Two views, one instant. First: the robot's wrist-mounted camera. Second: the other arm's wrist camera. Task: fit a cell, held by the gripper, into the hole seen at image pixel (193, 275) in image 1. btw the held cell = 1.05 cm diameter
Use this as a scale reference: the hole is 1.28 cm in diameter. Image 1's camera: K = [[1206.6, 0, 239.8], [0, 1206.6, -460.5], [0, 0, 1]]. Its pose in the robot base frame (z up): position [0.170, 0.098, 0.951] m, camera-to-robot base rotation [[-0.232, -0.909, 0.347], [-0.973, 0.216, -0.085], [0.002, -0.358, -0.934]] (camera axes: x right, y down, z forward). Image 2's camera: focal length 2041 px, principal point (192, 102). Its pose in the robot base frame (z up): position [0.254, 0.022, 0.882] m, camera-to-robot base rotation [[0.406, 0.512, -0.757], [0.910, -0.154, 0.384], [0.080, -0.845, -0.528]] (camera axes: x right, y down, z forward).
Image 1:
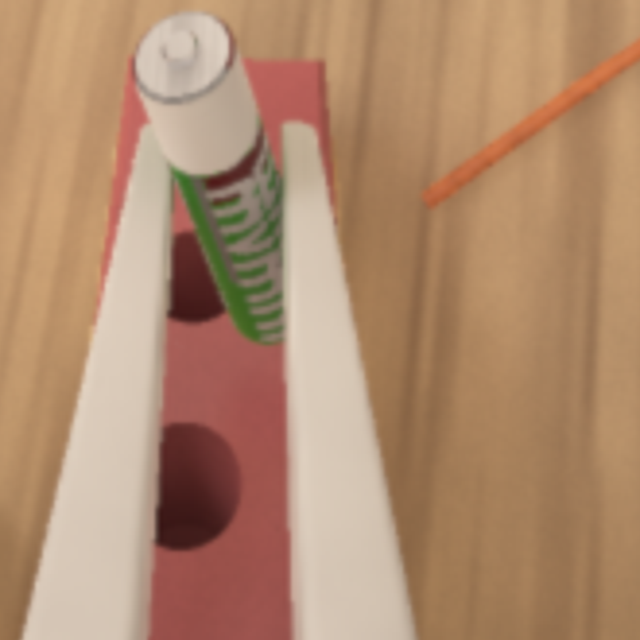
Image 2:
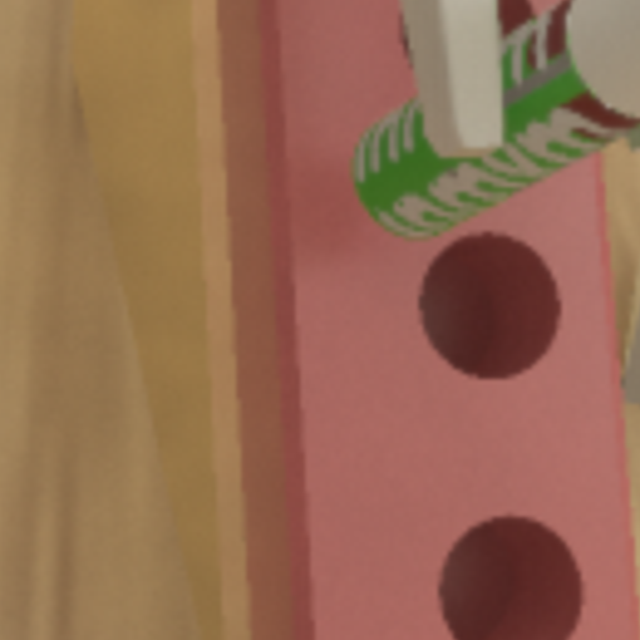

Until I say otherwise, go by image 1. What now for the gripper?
Swing the cell's back end 13° right and 9° farther from the camera, pivoting on its tip. Move the cell 10 mm left and 10 mm farther from the camera. Then slide it straight in.
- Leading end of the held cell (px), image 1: (272, 297)
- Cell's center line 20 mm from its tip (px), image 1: (235, 196)
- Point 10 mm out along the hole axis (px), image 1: (193, 217)
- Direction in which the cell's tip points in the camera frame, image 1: [0.21, 0.85, 0.48]
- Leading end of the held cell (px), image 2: (407, 178)
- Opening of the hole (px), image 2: (490, 305)
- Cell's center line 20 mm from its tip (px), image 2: (536, 102)
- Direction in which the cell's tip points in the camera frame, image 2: [-0.39, 0.31, 0.87]
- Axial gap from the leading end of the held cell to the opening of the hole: 10 mm
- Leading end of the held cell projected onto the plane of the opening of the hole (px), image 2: (376, 193)
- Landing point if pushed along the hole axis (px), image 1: (270, 355)
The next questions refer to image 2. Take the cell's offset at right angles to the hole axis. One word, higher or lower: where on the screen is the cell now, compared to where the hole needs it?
higher
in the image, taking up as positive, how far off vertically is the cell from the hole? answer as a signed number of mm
+12 mm
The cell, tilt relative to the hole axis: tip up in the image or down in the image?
Down
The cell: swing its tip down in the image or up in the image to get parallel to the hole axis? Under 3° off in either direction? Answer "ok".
Up
